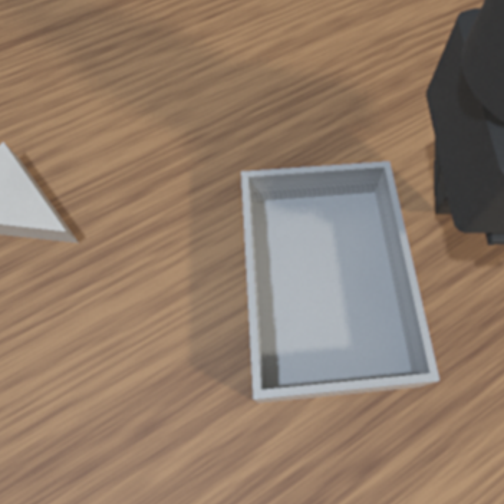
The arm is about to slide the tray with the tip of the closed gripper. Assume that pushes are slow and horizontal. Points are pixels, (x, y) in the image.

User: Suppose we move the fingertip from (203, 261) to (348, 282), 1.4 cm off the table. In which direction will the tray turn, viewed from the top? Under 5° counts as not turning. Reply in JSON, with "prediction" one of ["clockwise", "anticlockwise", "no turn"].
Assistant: {"prediction": "no turn"}
